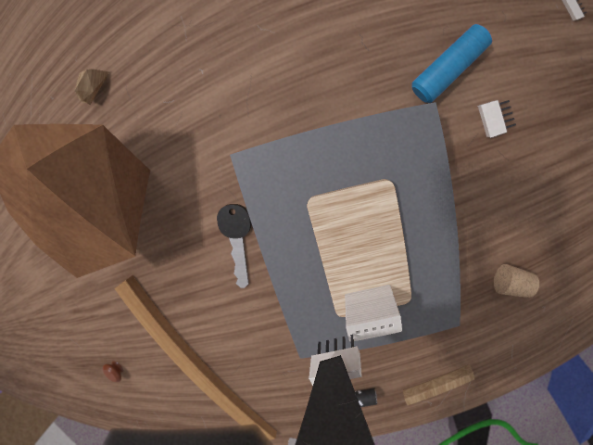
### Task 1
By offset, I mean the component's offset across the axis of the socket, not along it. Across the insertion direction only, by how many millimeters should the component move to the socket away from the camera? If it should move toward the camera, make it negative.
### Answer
-2.3 mm
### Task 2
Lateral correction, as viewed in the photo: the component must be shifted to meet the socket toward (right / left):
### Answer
Right
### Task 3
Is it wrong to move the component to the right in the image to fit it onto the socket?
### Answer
No
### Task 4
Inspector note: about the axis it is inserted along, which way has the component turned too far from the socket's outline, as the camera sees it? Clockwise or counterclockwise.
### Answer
counterclockwise
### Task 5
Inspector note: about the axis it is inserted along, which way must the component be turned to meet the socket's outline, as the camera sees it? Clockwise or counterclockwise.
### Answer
clockwise
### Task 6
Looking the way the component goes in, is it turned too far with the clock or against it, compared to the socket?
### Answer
Against it
